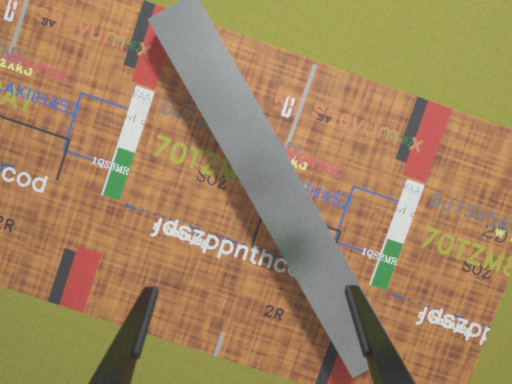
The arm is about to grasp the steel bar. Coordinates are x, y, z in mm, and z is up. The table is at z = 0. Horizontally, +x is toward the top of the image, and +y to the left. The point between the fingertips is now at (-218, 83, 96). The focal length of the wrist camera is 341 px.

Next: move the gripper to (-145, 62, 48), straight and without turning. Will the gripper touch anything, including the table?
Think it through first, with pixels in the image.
Path of the gripper's tip: (251, 288) to (291, 124)
Height above the table: 96 mm to 48 mm
Nothing is in the way.
Answer: No

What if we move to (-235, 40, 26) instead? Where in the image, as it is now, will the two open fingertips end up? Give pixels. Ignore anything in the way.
(261, 278) and (384, 278)

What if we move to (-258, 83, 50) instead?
(182, 333) and (321, 332)
